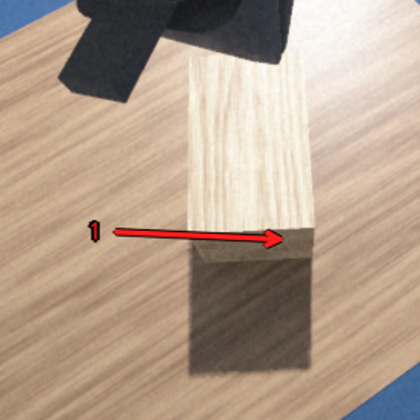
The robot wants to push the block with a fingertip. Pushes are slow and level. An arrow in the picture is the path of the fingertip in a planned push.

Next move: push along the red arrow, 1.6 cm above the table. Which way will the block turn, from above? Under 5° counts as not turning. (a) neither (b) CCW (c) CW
b
